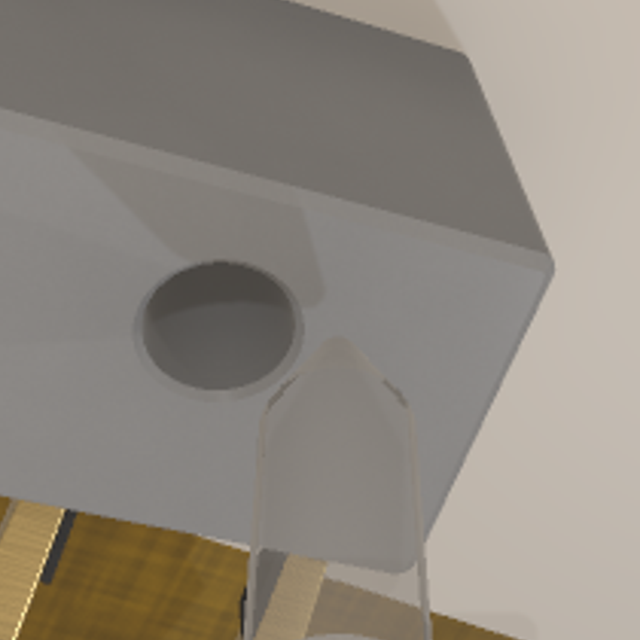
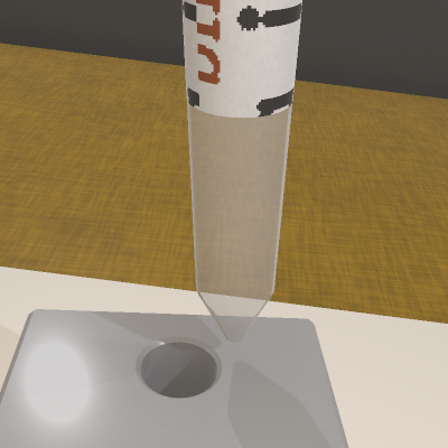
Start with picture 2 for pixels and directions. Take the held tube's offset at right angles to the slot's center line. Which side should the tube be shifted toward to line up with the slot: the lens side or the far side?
the lens side

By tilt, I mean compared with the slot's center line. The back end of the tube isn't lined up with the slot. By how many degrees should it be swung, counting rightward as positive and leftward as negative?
+4.8°

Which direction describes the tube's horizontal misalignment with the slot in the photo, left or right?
Right

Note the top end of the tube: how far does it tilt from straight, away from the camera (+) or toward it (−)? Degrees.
-2.0°

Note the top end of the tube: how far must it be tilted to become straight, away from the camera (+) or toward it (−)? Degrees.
2.0°
